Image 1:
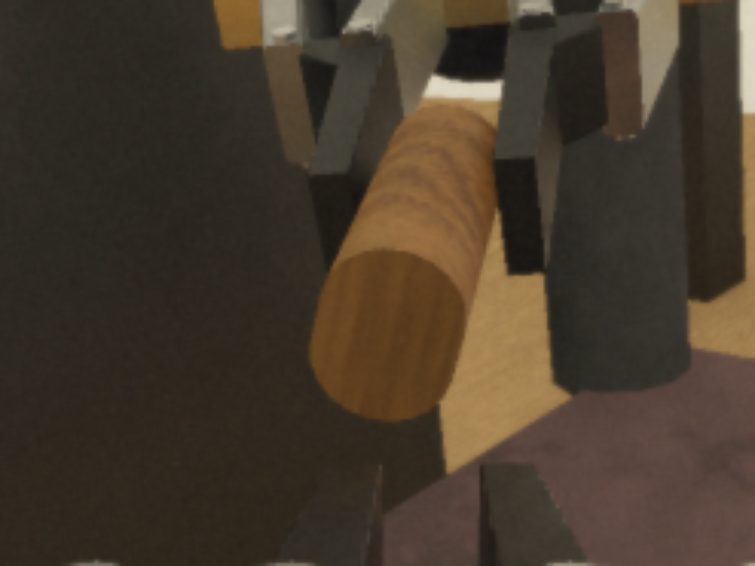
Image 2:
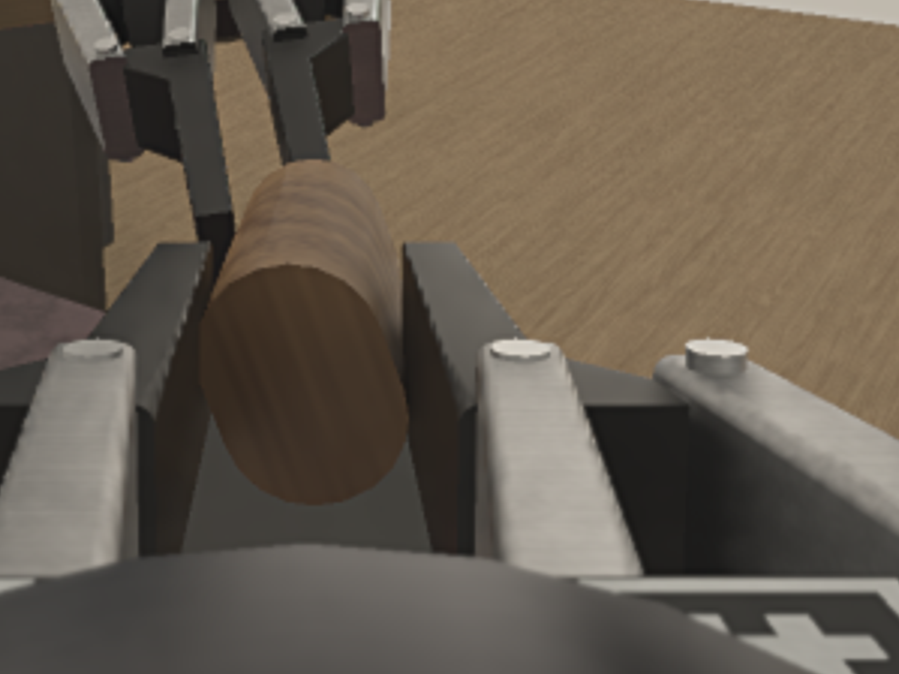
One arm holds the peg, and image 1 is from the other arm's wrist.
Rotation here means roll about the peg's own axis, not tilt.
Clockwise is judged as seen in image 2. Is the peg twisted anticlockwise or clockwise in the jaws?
anticlockwise
